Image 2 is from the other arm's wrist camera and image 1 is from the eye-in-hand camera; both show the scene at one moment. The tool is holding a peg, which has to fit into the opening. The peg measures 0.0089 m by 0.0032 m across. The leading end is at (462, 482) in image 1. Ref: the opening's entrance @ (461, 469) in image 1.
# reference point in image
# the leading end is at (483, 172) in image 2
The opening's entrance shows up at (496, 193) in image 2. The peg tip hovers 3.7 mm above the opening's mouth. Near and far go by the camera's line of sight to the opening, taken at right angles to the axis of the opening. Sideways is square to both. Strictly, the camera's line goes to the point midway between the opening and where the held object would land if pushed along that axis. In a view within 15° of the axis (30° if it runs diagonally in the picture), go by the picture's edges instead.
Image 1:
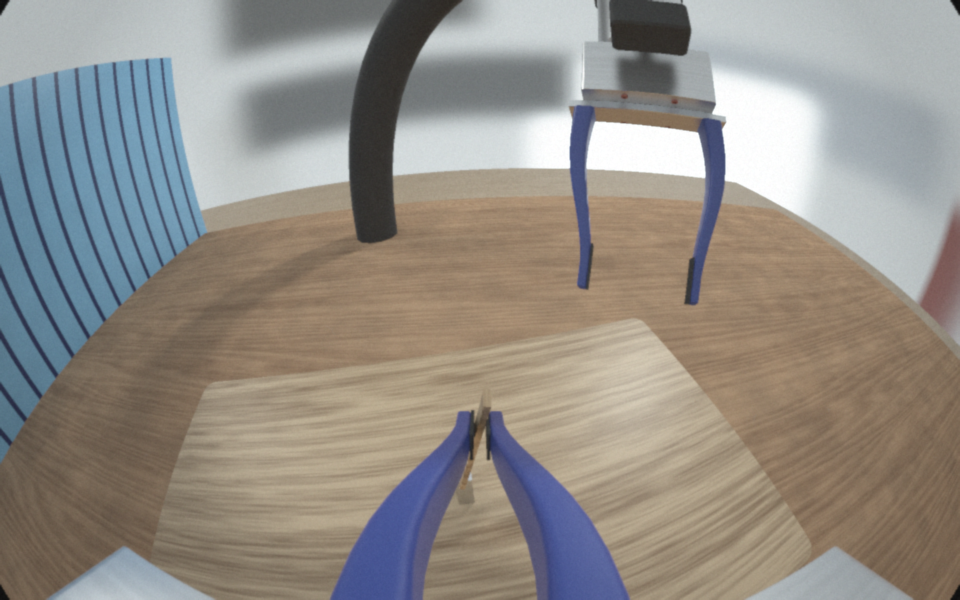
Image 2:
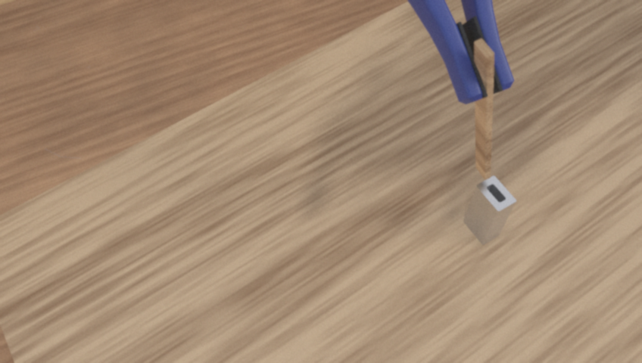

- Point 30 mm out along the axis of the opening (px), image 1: (457, 443)
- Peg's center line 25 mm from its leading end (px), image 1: (467, 464)
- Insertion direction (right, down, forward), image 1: [0.04, 0.83, 0.55]
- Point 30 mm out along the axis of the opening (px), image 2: (511, 157)
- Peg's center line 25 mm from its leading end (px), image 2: (483, 143)
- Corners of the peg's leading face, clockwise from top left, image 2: (475, 166), (481, 163), (491, 177), (485, 180)
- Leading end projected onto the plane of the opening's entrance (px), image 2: (481, 176)
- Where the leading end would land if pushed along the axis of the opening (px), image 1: (463, 485)

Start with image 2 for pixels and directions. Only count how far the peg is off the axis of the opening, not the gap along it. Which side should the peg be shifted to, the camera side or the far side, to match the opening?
The camera side, 6.3 mm.

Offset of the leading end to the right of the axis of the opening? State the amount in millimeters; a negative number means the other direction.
-9.2

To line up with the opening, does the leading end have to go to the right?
Yes

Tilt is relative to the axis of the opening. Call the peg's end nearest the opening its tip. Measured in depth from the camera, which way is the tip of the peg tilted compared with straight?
Away from the camera

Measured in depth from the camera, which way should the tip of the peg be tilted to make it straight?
Toward the camera

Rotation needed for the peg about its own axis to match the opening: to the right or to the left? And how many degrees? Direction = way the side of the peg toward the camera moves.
Right, 8 degrees

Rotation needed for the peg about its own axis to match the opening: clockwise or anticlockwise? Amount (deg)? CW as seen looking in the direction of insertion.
Anticlockwise, 8 degrees

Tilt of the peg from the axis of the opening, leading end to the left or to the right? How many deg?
Right, 9 degrees

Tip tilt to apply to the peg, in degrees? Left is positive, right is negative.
+9°
